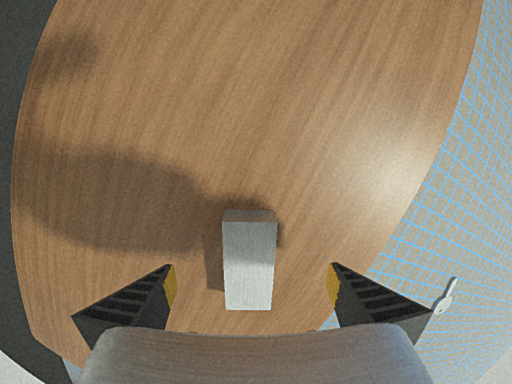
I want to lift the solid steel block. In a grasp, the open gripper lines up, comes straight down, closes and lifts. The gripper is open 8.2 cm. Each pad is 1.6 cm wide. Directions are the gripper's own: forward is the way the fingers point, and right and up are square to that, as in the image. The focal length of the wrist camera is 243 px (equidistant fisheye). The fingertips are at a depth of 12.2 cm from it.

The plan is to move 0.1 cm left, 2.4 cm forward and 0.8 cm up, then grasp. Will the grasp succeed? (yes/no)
yes
